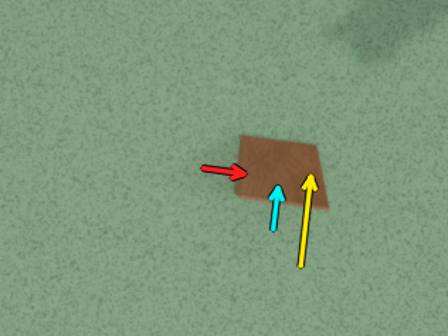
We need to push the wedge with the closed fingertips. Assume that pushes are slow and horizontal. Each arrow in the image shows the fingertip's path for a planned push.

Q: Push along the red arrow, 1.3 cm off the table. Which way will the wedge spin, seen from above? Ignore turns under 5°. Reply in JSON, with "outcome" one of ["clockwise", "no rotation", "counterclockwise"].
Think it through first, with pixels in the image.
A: The push goes from (203, 168) to (244, 173).
In the image, it goes mostly right.
The center of mass is at (278, 178).
The push's line passes through the center of mass.
Pushing right, through the center of mass, slides it with almost no turn.
Answer: {"outcome": "no rotation"}
